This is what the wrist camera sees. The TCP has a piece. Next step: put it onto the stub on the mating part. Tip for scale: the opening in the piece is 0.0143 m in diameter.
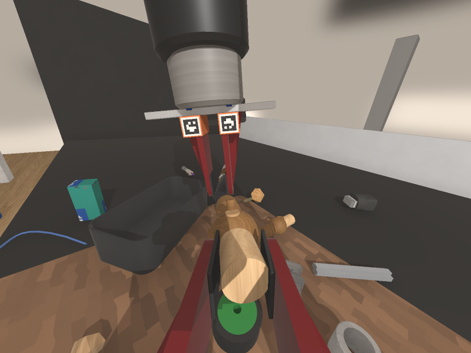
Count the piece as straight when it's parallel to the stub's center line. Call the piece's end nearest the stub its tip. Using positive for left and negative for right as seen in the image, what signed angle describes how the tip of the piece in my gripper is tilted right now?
7°

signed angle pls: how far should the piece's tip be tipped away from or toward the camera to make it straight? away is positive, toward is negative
-9°

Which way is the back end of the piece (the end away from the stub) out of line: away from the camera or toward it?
Toward it

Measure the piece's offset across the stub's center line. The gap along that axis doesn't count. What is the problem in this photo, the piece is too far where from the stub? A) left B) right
B
